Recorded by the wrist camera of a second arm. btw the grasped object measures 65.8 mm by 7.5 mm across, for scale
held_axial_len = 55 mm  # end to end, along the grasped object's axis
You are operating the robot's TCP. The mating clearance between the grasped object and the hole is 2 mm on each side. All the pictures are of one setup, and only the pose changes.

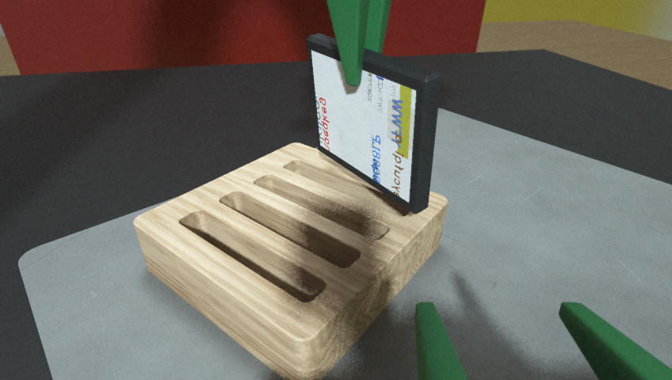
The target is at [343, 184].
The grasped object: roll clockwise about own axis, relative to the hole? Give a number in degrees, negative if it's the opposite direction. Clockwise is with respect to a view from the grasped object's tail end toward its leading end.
15
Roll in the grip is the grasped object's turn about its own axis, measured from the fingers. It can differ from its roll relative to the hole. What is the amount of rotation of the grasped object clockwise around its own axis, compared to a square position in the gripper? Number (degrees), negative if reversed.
19
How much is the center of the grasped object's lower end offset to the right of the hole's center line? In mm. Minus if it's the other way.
10
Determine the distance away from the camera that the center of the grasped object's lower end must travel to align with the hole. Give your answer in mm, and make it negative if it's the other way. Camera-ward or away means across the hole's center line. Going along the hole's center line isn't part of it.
6
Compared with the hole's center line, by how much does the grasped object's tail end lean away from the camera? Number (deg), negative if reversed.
-5
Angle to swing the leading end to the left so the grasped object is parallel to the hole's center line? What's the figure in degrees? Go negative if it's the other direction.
4
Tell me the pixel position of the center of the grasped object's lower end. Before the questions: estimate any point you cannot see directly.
[366, 176]
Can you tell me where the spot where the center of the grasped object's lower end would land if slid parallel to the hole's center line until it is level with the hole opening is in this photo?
[365, 192]
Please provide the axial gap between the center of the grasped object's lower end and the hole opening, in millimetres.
8 mm

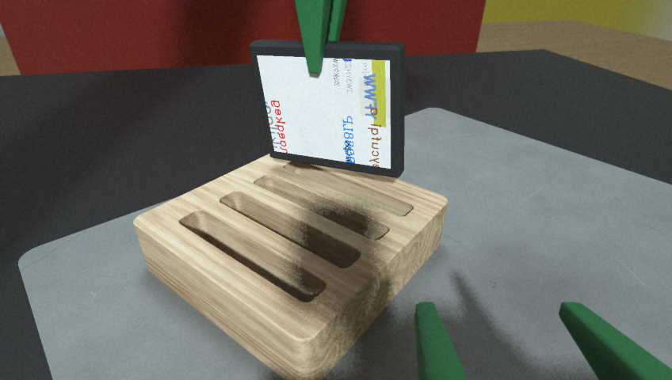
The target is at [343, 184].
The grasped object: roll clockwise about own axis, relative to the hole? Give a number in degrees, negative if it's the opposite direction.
-13
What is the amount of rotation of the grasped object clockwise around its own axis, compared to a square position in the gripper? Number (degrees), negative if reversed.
0
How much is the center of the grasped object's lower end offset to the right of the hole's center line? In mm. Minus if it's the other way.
-5
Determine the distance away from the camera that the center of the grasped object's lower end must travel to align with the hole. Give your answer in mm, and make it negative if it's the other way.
-4
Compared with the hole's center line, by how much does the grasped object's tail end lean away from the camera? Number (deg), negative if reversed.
-1
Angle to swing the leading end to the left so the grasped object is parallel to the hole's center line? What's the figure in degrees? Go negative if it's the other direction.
6
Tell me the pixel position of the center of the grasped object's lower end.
[333, 165]
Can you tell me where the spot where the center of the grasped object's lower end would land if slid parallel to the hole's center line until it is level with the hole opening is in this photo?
[333, 180]
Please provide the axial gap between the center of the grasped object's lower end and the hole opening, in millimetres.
8 mm

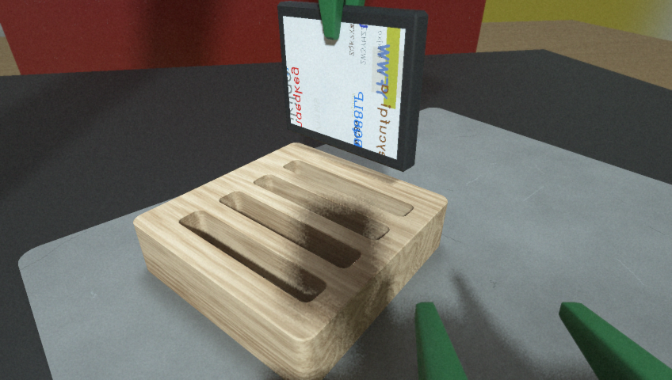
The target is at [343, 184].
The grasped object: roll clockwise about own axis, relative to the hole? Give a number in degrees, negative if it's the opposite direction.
5
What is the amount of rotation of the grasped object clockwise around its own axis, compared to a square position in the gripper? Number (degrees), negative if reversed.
5
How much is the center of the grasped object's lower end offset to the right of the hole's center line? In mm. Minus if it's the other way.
0
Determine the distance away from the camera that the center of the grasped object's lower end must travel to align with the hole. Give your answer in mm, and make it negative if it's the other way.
6
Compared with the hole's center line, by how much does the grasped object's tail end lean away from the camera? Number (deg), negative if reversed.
2
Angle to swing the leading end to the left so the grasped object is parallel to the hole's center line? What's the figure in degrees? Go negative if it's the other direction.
2
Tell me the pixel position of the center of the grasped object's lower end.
[344, 147]
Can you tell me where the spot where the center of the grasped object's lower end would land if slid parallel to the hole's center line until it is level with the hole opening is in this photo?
[342, 191]
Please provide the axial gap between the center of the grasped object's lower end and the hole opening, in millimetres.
22 mm

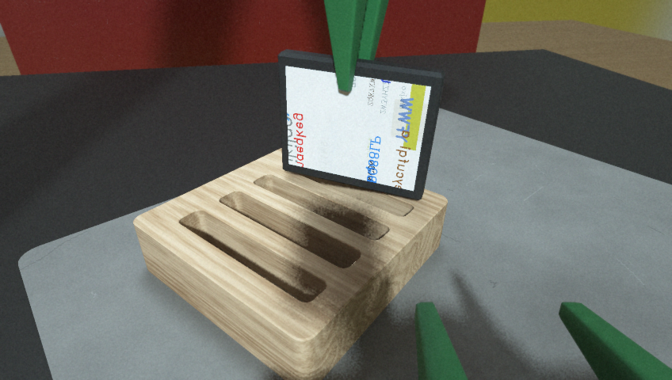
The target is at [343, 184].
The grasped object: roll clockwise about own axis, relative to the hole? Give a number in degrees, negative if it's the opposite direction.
-18
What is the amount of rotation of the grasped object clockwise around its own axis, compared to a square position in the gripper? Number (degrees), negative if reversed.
-15
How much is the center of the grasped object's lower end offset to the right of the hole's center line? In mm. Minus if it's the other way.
3
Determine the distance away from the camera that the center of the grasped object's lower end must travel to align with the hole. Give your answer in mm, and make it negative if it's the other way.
2
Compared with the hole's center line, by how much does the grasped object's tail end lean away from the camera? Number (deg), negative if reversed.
-1
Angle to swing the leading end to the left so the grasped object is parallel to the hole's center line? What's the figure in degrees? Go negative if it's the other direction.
-1
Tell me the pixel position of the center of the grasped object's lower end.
[350, 182]
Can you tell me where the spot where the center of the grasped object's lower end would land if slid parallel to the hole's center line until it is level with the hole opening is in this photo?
[350, 187]
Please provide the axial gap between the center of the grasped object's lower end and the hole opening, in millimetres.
3 mm

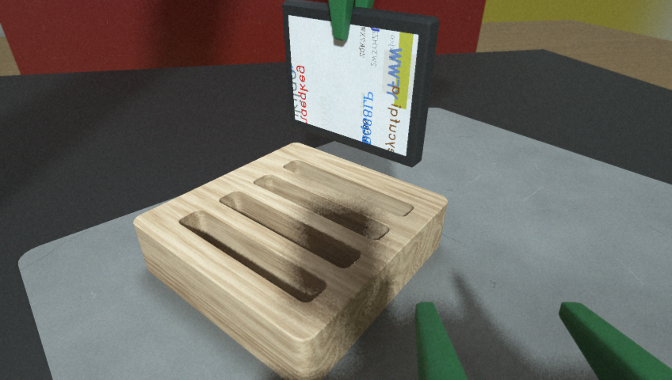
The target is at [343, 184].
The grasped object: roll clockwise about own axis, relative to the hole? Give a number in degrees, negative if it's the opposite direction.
0
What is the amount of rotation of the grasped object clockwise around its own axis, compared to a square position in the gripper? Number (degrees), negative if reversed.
0
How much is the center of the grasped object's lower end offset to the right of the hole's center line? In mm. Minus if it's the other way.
3
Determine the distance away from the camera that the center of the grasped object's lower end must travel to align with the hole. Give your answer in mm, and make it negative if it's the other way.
-1
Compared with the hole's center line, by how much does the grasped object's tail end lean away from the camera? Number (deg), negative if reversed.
-2
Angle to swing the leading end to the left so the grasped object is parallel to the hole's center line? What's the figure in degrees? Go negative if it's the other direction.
1
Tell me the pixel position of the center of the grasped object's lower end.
[350, 143]
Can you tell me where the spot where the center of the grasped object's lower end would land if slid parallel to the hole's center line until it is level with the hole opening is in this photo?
[348, 184]
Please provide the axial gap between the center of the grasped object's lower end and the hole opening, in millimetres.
21 mm

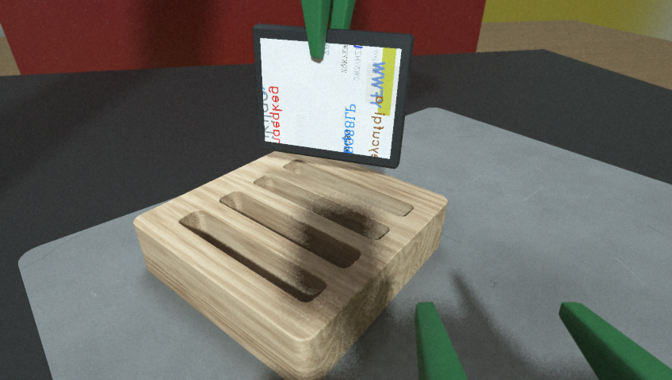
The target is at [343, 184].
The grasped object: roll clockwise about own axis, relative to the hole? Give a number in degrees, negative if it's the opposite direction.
-21
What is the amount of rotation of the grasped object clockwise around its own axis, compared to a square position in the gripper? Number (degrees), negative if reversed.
-21
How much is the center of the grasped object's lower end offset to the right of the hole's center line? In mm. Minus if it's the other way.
-8
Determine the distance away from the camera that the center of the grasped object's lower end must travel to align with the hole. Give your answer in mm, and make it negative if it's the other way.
-5
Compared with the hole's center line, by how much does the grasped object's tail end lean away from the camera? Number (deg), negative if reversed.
4
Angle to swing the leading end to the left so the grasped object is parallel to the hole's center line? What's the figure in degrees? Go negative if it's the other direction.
-1
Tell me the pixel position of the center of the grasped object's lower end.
[327, 156]
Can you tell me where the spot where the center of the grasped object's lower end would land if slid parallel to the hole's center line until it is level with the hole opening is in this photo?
[327, 179]
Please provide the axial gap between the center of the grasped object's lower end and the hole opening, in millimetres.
12 mm

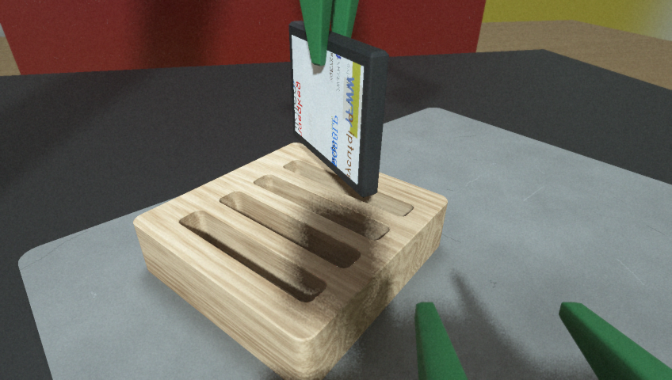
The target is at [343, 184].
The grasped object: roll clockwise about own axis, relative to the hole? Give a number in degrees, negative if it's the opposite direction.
23
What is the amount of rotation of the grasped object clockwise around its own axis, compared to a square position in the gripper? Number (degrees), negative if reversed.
23
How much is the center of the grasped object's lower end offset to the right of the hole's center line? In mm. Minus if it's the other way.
-6
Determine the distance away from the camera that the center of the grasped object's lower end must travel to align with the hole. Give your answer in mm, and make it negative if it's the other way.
0
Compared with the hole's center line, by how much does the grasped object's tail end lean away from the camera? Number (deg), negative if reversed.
0
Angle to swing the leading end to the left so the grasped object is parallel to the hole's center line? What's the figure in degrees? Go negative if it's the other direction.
0
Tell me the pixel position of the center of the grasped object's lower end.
[330, 162]
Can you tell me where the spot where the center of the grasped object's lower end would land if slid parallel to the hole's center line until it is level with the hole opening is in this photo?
[329, 184]
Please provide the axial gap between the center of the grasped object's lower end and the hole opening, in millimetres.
12 mm

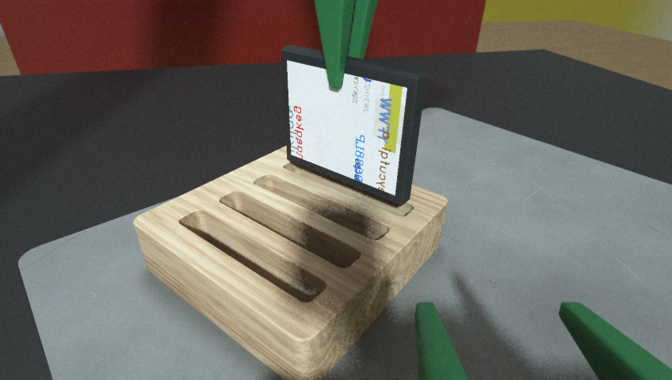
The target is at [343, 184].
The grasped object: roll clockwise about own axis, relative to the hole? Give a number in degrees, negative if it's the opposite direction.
0
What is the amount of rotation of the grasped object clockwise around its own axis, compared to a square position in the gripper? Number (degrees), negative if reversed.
0
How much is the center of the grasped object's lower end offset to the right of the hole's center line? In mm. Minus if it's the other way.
0
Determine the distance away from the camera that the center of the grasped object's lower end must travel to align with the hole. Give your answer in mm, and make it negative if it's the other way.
0
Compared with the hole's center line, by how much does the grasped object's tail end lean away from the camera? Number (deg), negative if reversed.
0
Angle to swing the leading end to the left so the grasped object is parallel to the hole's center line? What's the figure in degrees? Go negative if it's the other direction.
0
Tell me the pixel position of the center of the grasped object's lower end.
[343, 179]
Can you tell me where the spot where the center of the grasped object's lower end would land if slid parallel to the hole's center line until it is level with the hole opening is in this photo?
[343, 184]
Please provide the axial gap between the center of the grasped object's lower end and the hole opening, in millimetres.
3 mm
